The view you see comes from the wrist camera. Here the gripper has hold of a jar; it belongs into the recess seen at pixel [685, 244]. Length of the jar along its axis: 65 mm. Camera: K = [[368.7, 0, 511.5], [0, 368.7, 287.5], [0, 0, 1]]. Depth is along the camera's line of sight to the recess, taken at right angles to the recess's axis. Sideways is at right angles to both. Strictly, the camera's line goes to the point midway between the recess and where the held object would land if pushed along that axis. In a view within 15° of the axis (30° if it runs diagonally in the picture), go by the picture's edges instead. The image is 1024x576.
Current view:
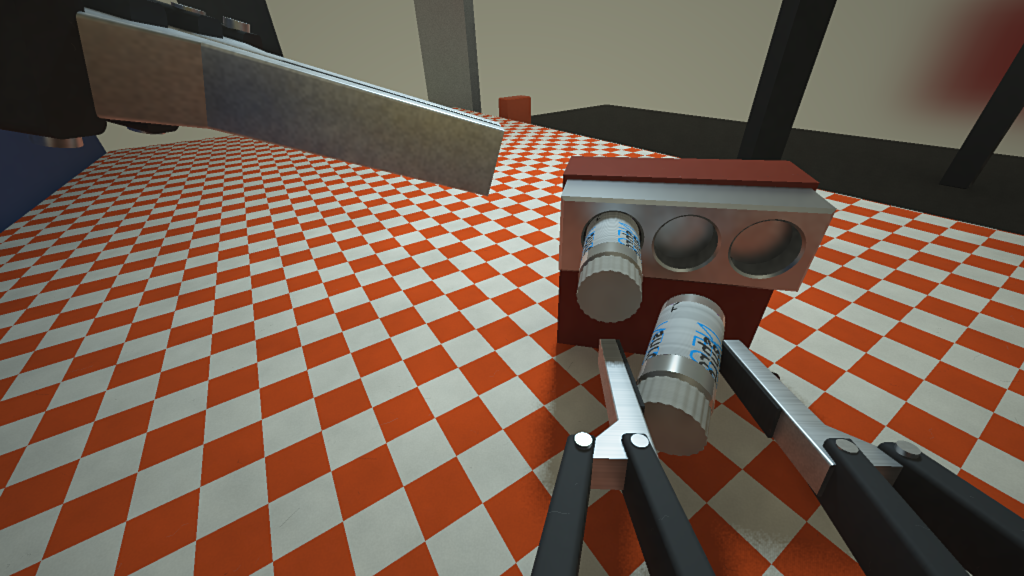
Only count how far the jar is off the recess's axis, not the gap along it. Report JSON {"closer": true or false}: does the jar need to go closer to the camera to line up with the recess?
{"closer": true}

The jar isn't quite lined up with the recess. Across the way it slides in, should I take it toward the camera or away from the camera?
toward

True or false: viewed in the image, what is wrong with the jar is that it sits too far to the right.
False

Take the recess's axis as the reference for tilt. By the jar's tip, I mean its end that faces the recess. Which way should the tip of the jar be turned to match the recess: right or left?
Left

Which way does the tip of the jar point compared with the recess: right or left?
Right

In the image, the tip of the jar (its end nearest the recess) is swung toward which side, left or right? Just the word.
right
